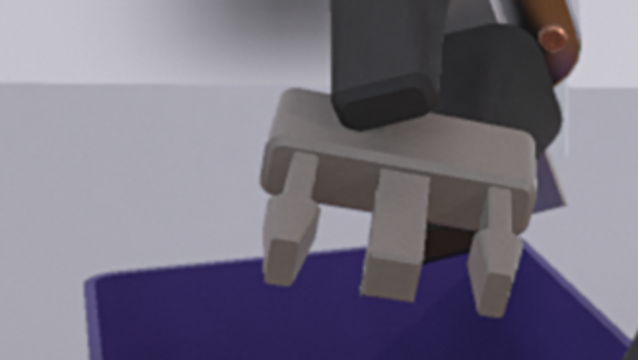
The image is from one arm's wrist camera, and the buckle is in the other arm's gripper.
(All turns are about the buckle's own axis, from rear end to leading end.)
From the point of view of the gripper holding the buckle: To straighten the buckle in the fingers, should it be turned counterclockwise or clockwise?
clockwise
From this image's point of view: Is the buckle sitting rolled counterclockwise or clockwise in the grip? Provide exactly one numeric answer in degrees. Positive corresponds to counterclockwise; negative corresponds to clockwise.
-29.9
